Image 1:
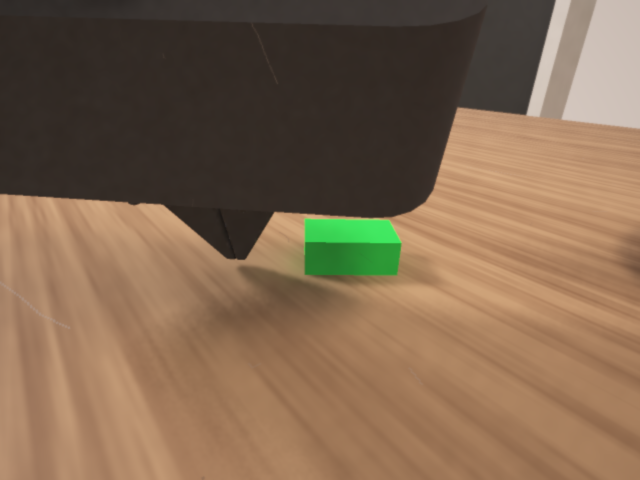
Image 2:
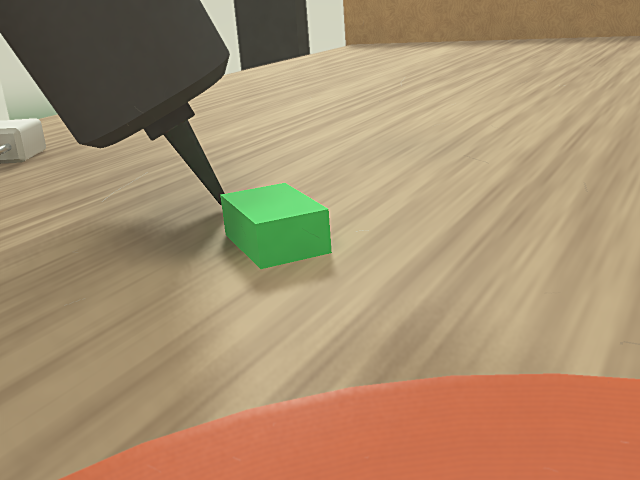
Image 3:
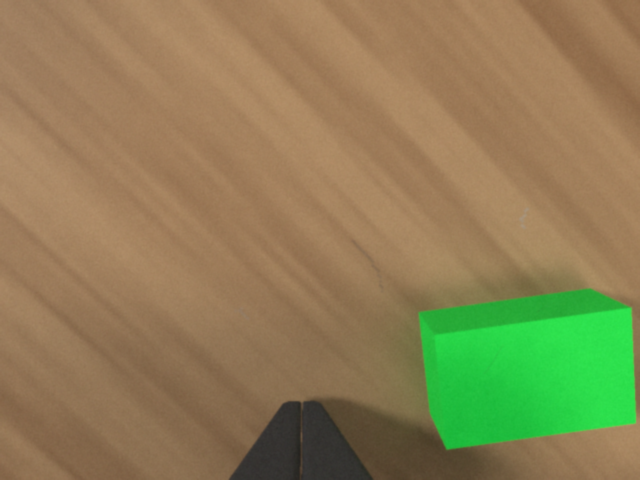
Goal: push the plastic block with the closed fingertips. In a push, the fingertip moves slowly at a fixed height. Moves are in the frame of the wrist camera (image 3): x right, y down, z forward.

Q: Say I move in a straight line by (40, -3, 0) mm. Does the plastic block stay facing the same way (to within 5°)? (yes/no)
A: no

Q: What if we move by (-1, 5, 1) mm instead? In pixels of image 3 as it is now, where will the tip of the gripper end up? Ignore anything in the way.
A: (298, 426)

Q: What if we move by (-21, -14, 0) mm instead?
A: (214, 346)
